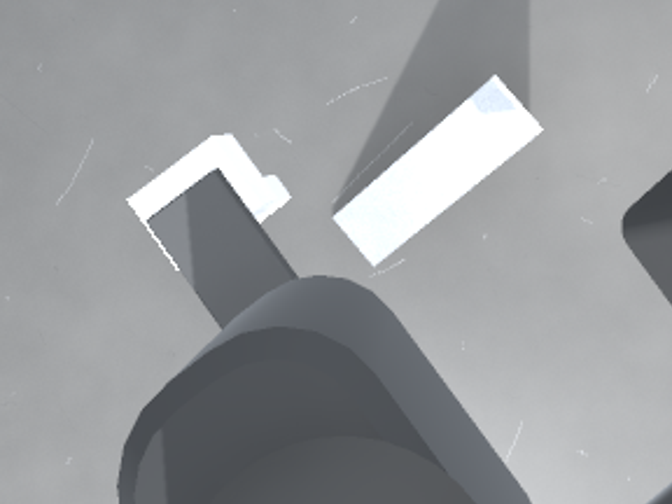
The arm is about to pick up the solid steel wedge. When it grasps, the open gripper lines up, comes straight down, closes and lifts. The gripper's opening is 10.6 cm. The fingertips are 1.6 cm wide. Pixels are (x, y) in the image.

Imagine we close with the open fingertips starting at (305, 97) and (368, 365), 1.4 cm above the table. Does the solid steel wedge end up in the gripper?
No
